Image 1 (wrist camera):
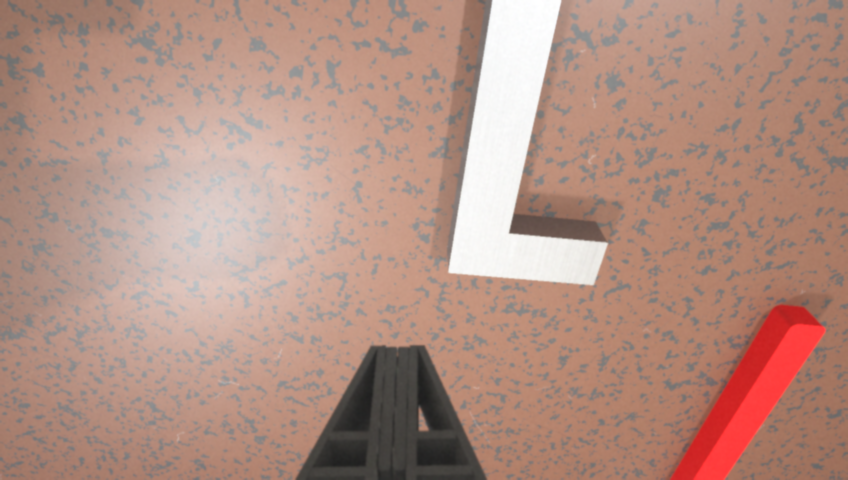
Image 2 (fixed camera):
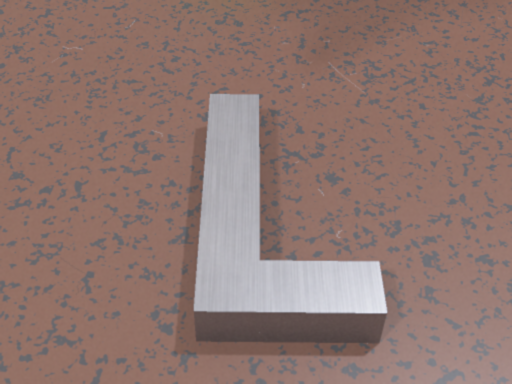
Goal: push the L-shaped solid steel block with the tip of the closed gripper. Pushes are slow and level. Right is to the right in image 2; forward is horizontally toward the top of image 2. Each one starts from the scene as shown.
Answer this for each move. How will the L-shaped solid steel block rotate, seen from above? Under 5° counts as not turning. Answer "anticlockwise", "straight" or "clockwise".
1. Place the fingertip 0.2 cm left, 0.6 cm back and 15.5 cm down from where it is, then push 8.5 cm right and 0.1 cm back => clockwise
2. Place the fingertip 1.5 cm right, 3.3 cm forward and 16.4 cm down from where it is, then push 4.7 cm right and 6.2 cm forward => clockwise
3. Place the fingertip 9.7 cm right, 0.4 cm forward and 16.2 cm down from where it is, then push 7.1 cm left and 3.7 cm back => anticlockwise
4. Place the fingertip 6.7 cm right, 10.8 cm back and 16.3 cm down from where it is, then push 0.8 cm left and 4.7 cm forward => straight
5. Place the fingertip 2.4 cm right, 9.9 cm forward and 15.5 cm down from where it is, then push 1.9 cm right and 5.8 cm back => straight
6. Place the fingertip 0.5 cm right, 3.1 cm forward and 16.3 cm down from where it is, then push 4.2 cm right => clockwise
